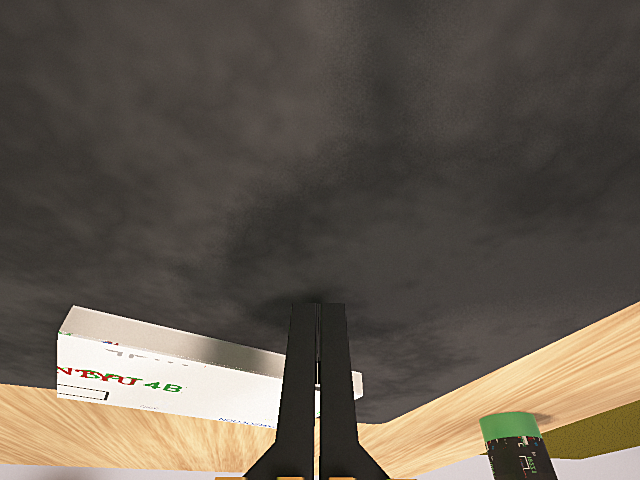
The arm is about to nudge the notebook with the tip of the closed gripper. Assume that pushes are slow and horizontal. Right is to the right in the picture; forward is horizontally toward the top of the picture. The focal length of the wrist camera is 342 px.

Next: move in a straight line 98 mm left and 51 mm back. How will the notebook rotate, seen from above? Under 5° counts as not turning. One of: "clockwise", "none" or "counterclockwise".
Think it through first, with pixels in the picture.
The push goes from (318, 318) to (113, 368).
In the picture, it goes mostly left.
The center of mass is at (209, 385).
The push's line passes above the center of mass.
Pushing left, above the center of mass, turns it counterclockwise.
Answer: counterclockwise

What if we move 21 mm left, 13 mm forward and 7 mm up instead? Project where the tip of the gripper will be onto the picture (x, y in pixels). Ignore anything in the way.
(254, 316)

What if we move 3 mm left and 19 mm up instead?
(309, 369)
